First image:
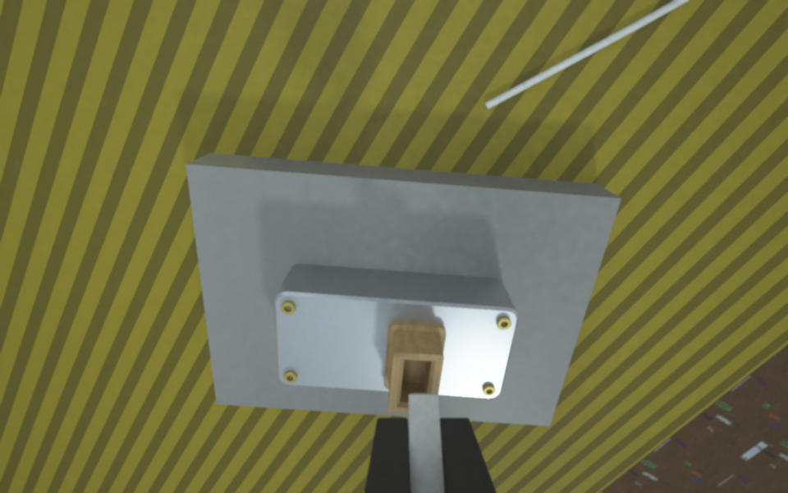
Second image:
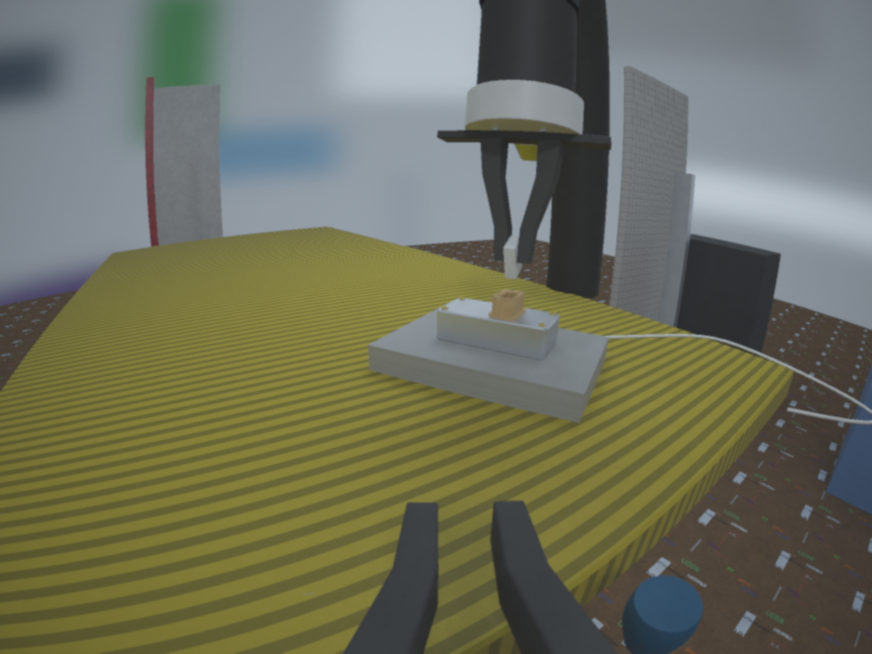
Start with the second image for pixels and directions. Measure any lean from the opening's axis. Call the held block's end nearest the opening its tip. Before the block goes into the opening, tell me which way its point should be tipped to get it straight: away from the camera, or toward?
Toward
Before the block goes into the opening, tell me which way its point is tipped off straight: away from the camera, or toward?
Away
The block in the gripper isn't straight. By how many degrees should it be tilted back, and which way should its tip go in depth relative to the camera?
20°, tip toward the camera
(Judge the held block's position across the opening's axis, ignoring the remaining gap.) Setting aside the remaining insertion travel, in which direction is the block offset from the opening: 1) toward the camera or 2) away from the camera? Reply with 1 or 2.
2
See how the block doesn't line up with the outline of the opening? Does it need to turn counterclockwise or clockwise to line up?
clockwise
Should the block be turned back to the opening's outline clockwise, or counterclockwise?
clockwise
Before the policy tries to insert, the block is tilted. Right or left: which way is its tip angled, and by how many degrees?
Right, 5 degrees
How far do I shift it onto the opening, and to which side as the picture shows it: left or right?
2.6 mm to the left
